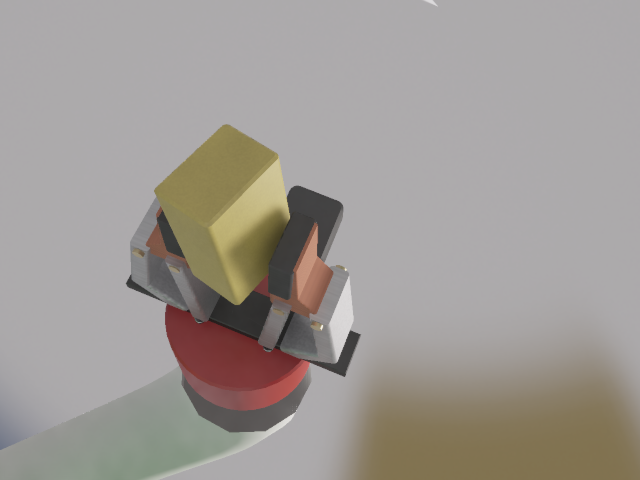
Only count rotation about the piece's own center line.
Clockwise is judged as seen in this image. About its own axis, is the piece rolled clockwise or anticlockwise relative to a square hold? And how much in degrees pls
Clockwise, 17°
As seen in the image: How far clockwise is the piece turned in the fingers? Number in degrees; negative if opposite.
17
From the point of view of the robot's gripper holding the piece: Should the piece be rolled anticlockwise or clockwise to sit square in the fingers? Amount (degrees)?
Clockwise, 17°
